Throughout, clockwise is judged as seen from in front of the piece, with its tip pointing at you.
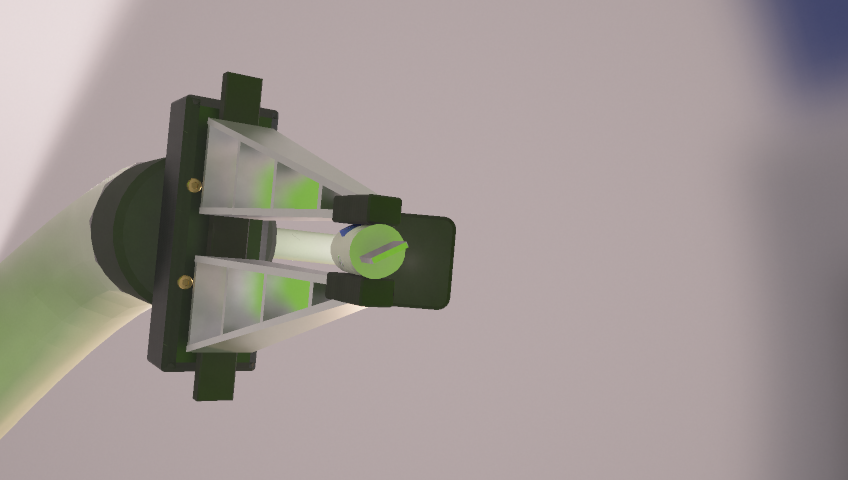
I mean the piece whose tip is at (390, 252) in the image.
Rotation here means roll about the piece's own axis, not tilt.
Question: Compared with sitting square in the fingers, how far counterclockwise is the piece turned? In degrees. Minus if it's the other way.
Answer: 29
